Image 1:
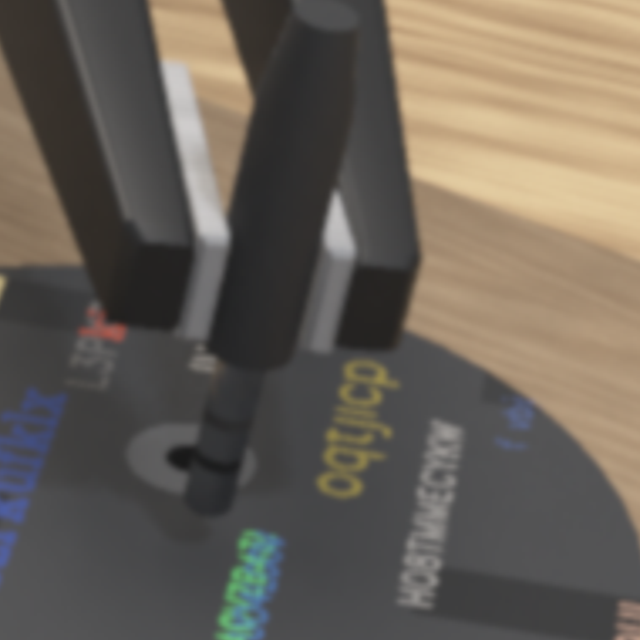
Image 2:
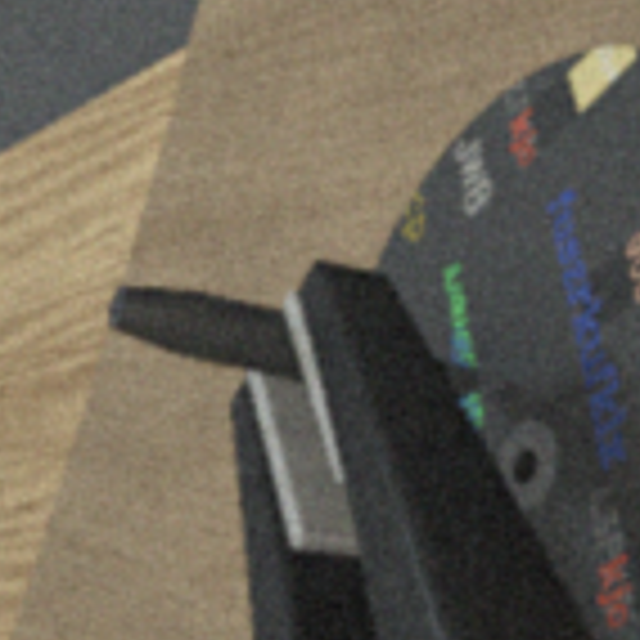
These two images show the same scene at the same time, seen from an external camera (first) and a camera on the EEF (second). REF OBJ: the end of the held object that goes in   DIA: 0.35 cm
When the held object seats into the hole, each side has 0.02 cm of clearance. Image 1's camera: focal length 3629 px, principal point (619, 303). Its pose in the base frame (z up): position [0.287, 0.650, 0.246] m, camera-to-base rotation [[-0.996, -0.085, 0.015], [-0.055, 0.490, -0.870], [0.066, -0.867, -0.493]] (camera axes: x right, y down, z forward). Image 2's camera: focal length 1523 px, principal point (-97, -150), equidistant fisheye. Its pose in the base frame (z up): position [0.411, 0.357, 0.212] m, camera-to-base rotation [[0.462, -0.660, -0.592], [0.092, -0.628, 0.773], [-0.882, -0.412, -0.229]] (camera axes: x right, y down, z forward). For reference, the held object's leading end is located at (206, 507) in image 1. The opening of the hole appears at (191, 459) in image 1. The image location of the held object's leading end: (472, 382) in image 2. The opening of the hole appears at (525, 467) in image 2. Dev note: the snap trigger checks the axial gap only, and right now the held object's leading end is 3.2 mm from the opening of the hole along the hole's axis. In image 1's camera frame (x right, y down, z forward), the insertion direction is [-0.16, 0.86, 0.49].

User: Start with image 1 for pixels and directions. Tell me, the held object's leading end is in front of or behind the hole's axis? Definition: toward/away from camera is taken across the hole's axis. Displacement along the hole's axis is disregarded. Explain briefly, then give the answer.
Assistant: Image 1: tip at (206, 507), hole at (191, 459)
Image 2: tip at (472, 382), hole at (525, 467)
Let g be the gap along the axis, d the offset away from image 1's camera, and s the offset to the right in image 1
s ≈ 1.5 mm
In image 1 it looks -3.2 mm out along the axis: 0.84 g + 0.54 d = -3.2
In image 2 it looks 7.6 mm out along the axis: 0.77 g - 0.4 d + 0.49 s = 7.6
Solving: g = 3.2 mm, d = -10.9 mm
Answer: in front

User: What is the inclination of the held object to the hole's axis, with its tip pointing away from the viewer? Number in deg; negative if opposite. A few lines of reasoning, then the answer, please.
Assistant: If it were straight, the held object would be seen about 56° from end-on
It's seen about 55° from end-on
Its back end leans 56 - 55 = 1° toward the viewer, so its tip points away from the viewer
Answer: 1

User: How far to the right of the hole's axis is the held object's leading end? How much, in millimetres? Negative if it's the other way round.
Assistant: 1.5

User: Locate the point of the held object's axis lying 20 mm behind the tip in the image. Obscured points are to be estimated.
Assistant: (264, 269)

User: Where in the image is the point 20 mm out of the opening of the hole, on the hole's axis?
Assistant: (221, 222)

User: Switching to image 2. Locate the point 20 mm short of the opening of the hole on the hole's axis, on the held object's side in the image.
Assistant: (364, 431)

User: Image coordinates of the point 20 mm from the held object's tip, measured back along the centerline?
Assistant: (303, 348)

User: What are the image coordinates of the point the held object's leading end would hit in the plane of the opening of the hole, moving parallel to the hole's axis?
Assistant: (495, 388)

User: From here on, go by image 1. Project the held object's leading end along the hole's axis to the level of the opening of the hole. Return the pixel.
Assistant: (201, 545)

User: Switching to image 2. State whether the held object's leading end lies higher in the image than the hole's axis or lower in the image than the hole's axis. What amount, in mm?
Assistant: 7.2 mm higher

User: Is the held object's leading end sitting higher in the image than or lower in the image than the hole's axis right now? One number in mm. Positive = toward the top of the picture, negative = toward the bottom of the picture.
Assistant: 7.2
